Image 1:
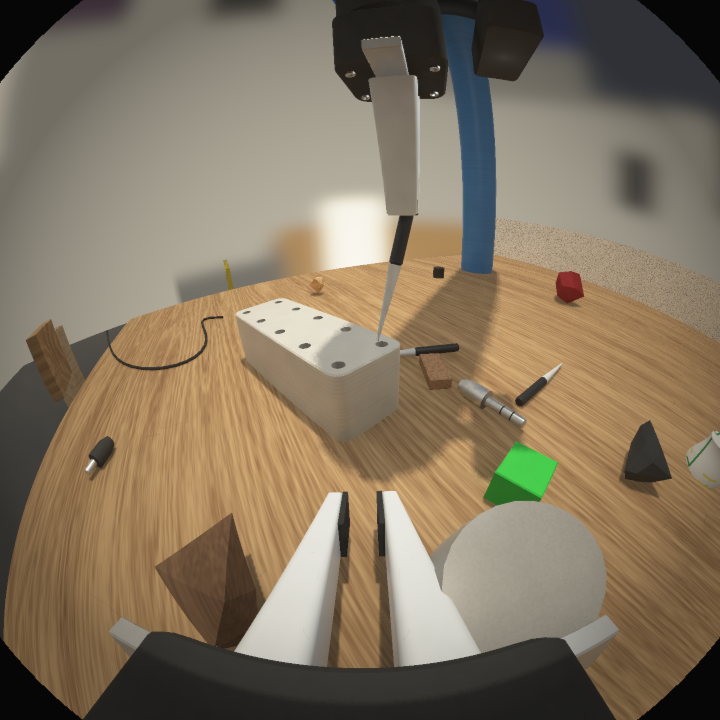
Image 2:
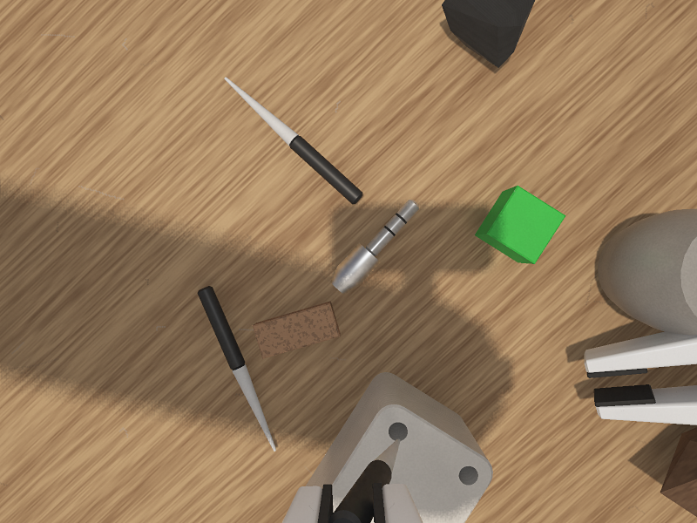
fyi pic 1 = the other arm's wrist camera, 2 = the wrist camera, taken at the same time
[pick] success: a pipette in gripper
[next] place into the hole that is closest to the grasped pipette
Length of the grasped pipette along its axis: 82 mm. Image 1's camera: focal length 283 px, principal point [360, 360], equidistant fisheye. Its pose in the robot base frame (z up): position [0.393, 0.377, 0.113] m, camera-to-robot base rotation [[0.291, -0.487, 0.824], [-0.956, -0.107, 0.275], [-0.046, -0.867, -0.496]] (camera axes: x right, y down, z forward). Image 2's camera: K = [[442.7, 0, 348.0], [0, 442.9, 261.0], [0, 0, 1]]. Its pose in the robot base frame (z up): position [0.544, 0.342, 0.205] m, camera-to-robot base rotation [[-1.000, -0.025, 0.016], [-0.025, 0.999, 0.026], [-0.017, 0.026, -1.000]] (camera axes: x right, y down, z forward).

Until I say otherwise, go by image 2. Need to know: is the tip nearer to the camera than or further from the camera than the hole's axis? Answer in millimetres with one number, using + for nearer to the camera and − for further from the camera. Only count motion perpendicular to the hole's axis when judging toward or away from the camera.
-2
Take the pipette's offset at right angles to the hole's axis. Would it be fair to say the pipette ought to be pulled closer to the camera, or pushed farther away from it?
pulled
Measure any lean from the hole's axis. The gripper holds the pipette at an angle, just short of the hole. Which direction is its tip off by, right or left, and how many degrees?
Right, 10 degrees
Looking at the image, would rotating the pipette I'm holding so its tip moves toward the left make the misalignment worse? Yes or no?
No
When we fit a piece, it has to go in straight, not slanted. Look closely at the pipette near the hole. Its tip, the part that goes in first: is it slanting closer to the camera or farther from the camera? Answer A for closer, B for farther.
B
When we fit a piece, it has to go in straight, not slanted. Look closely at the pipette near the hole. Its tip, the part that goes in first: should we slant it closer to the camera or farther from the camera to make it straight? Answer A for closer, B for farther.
A
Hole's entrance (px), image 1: [381, 344]
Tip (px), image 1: [377, 340]
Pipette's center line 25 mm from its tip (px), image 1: [388, 295]
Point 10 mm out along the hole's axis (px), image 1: [381, 327]
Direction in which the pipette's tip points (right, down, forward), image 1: [-0.21, 0.92, 0.34]
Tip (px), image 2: [398, 440]
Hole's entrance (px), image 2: [398, 431]
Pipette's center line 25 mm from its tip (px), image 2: [388, 457]
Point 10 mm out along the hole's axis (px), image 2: [400, 443]
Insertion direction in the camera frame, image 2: [0.02, -0.03, 1.00]
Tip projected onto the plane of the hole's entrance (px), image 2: [397, 438]
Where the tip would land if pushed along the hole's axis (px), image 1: [377, 343]
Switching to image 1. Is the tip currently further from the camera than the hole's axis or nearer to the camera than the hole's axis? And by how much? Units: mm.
1 mm further
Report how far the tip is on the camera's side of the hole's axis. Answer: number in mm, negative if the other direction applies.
-1
